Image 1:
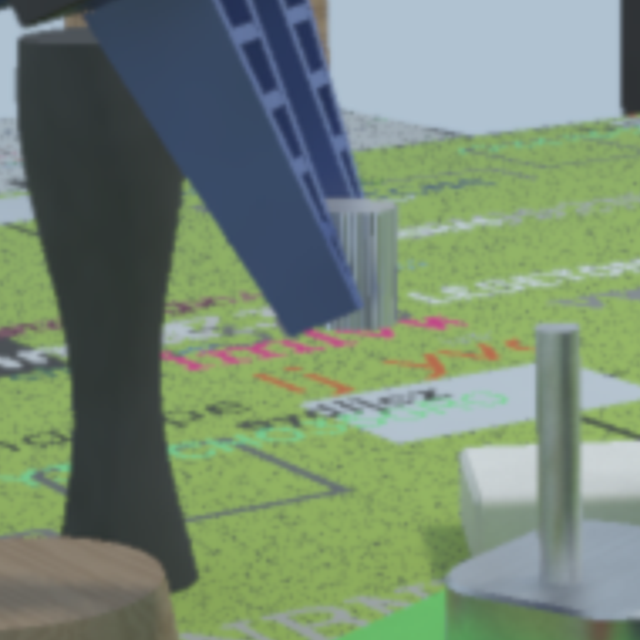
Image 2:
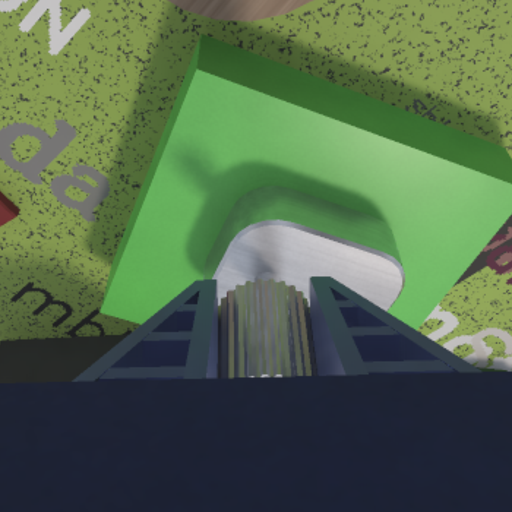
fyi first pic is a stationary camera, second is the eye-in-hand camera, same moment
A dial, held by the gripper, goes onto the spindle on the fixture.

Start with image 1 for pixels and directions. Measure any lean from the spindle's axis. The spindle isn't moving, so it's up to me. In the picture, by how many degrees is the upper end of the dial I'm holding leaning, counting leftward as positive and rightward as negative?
-2°
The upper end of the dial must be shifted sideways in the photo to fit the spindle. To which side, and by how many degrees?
Left, 2°
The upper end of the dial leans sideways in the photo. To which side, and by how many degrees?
Right, 2°
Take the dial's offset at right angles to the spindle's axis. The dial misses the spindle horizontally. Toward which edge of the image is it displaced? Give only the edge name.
left
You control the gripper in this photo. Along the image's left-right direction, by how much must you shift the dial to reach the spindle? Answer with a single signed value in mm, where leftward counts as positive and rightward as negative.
-33.1 mm
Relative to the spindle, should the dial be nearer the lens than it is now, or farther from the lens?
Nearer
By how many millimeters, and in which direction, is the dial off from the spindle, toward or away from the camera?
5.0 mm away from the camera
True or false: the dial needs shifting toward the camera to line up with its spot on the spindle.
True
